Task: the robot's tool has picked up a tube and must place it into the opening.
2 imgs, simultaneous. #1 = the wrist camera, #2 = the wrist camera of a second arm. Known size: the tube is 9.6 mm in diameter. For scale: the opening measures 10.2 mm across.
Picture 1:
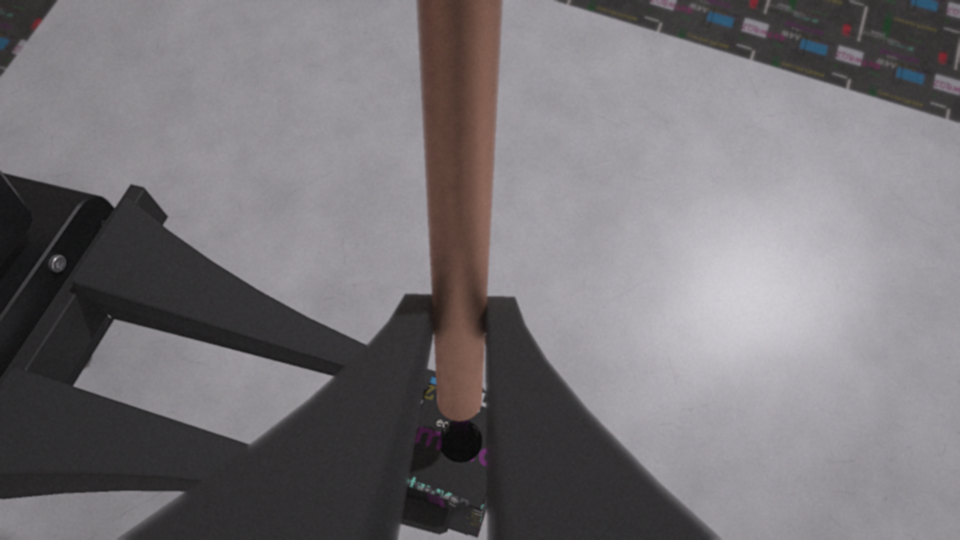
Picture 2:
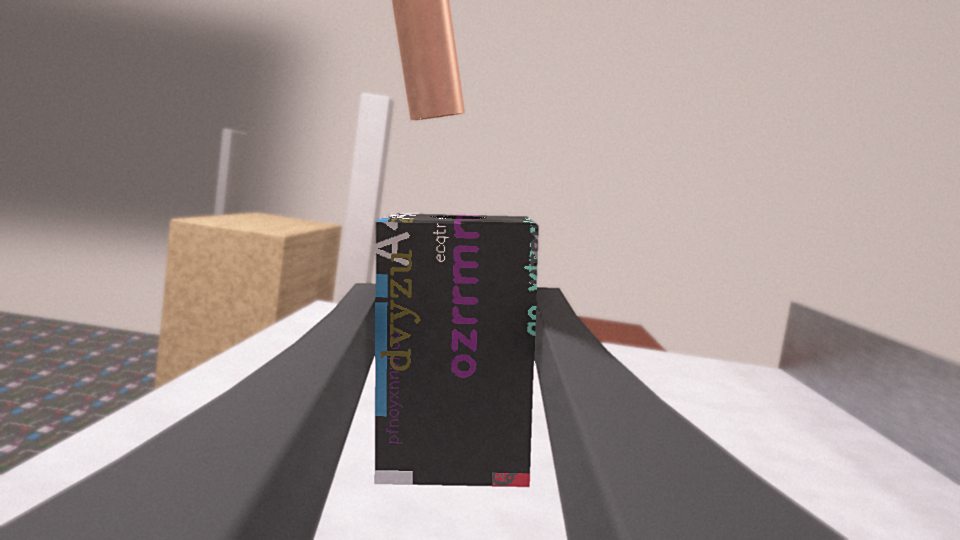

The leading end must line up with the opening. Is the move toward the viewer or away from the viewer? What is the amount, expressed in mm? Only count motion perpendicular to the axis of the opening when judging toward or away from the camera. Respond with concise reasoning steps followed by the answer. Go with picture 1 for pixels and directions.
Picture 1: leading end at (459, 400), opening at (460, 440)
Picture 2: leading end at (437, 116), opening at (458, 217)
Let g be the gap along the axis, d the offset away from picture 1's camera, and s the offset to the right in picture 1
s ≈ -0.3 mm
In picture 1 it looks 8.4 mm out along the axis: 0.25 g + 0.97 d = 8.4
In picture 2 it looks 17.2 mm out along the axis: 1.0 g - 0.02 d + 0.05 s = 17.2
Solving: g = 17.3 mm, d = 4.2 mm
So: 4.2 mm toward
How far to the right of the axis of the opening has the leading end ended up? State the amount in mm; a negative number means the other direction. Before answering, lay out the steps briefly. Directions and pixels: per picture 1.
Leading end at (459, 400), opening at (460, 440)
Gap along the axis ≈ 17.3 mm
Pushed straight in, it lands at (459, 423)
Its miss has a component of 1.2 px to the left
Scale that way ≈ 4.27 px/mm
Offset = 1.2 / 4.27 = 0.3 mm
So: -0.3
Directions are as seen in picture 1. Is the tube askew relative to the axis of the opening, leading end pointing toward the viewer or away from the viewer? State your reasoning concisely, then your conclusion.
If it were straight, the tube would be seen about 18° from end-on
It's seen about 28° from end-on
Its tail end leans 28 - 18 = 10° away from the viewer, so its leading end points toward the viewer
So: Toward
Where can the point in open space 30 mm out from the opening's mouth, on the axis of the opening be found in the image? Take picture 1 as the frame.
(460, 400)
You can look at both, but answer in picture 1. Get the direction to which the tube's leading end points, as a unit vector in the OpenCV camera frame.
[-0.02, 0.61, 0.79]
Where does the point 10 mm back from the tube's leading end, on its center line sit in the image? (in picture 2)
(428, 57)
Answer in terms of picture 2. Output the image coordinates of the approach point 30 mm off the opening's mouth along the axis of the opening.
(461, 42)
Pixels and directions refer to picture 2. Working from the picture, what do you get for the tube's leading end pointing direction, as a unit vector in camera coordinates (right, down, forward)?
[0.14, 0.97, 0.18]
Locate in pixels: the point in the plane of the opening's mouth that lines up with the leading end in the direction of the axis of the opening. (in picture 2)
(436, 217)
